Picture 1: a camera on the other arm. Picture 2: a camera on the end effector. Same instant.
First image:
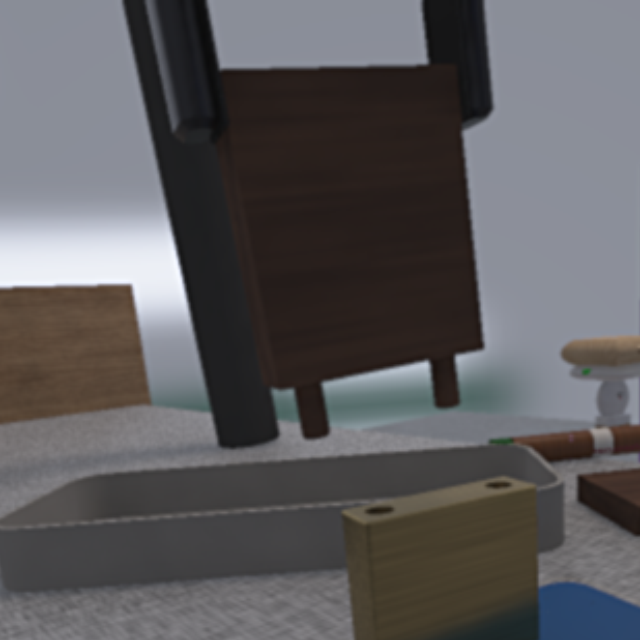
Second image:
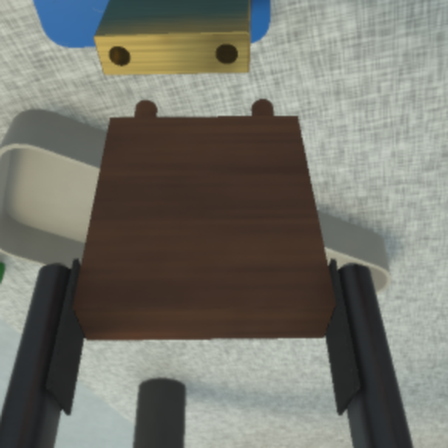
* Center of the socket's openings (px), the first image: (441, 497)
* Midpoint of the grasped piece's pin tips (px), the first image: (384, 421)
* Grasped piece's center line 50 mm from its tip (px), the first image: (353, 208)
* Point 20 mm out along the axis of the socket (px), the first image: (437, 420)
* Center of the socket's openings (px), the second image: (172, 55)
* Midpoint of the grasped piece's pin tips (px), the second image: (204, 107)
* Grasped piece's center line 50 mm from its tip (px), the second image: (204, 228)
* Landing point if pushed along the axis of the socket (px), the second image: (209, 69)
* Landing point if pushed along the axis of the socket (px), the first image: (391, 501)

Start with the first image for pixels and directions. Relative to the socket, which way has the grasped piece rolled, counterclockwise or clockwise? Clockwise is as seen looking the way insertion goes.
Clockwise

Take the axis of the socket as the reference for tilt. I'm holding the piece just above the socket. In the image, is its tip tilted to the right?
Yes

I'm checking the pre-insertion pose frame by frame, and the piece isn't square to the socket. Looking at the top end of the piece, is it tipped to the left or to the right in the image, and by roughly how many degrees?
To the left, about 4°

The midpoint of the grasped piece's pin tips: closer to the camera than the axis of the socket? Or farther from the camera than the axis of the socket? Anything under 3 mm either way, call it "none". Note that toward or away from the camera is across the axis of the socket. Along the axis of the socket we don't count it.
none

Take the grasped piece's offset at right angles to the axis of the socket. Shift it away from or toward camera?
Away

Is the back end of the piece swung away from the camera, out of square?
No

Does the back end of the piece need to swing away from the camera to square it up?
Yes

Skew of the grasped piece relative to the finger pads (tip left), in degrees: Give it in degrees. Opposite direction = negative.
-1

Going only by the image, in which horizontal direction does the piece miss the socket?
Leftward

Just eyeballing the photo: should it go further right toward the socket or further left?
It should go further right.

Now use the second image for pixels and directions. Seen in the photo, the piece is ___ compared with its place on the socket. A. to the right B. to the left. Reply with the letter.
A

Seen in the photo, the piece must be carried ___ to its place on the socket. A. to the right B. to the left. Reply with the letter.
B

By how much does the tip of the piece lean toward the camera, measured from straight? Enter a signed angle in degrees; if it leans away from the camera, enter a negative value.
-2°
